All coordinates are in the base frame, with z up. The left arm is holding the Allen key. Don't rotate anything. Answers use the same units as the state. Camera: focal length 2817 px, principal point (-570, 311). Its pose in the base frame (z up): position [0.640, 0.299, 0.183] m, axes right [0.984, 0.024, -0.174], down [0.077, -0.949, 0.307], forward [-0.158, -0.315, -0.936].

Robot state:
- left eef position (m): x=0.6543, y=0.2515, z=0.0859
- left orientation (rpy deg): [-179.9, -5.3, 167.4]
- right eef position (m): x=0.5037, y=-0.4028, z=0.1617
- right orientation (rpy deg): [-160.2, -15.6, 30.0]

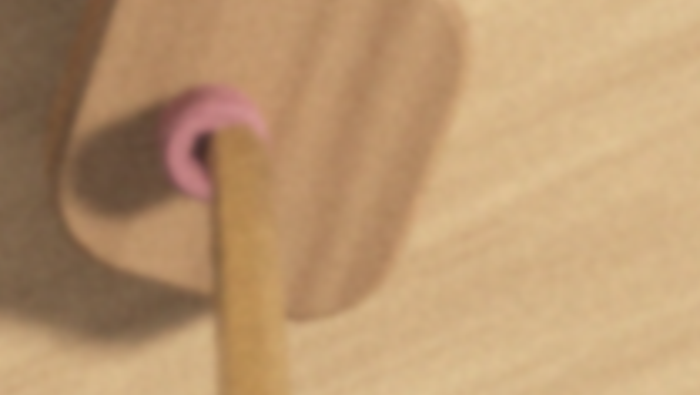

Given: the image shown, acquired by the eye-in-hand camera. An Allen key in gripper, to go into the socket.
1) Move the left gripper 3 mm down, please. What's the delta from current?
x=0.0000, y=0.0000, z=-0.0030

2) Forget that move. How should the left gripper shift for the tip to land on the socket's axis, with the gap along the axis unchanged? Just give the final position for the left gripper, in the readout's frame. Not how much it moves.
x=0.6539, y=0.2495, z=0.0859

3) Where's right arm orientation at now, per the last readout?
[-160.2, -15.6, 30.0]
